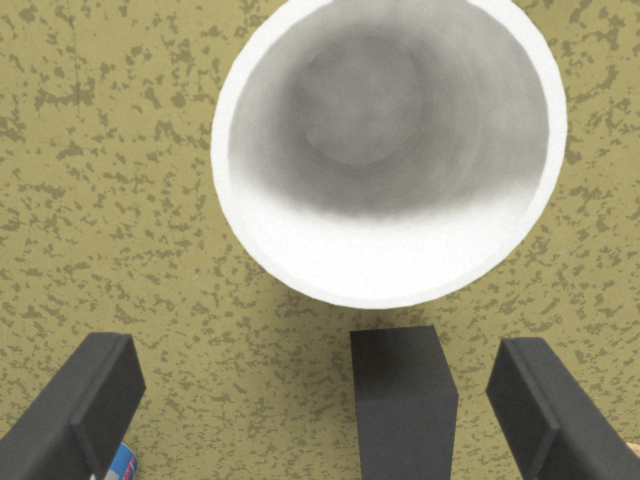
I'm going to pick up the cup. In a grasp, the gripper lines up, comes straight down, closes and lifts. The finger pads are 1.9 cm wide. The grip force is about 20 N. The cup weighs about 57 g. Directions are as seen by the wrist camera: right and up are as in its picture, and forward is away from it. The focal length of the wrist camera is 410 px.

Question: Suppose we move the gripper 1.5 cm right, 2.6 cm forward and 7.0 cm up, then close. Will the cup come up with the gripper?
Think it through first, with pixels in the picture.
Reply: Open fingertips: [224, 110] and [503, 114]
Their height above the table: 3.5 cm
Way in: clear.
The fingers overlap it by 4.3 cm from their tips.
Width at the pads: 7.1 cm
Once gripped, the pads press on it about 10° from head-on.
Weight: about 57 g
Center of mass: [367, 125], 0.4 cm horizontally from the middle of where it's gripped
The pads can hold that.
Answer: Yes.
